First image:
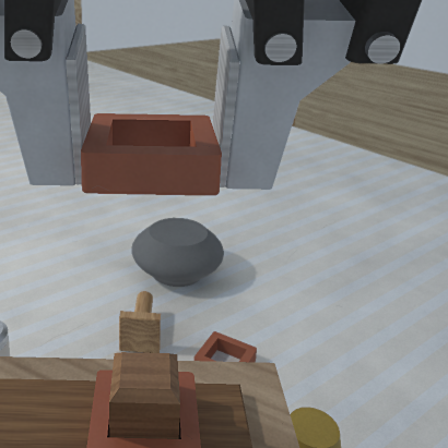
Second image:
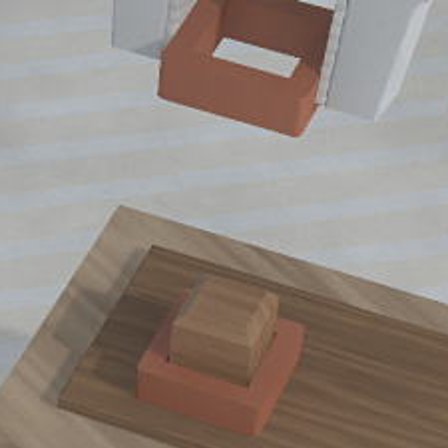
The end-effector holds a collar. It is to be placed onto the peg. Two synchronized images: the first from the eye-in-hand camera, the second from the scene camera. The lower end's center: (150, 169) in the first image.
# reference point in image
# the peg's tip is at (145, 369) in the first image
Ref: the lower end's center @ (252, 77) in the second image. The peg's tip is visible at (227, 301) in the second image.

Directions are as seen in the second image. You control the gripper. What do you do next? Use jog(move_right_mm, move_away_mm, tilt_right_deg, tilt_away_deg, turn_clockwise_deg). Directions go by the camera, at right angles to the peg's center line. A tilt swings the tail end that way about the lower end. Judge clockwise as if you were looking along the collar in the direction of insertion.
jog(0.4, 0.1, 0, 0, 0)
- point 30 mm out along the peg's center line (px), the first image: (147, 251)
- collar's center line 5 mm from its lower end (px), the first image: (151, 145)
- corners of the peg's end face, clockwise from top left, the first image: (122, 352), (169, 353), (170, 389), (119, 387)
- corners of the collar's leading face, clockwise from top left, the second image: (209, 17), (348, 56), (299, 140), (155, 98)
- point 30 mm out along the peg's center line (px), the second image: (244, 167)
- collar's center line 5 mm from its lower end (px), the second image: (256, 50)
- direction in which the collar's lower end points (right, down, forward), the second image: [-0.03, 0.64, 0.76]
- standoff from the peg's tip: 48.1 mm
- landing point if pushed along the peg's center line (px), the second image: (224, 301)
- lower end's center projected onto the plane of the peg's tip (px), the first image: (147, 369)
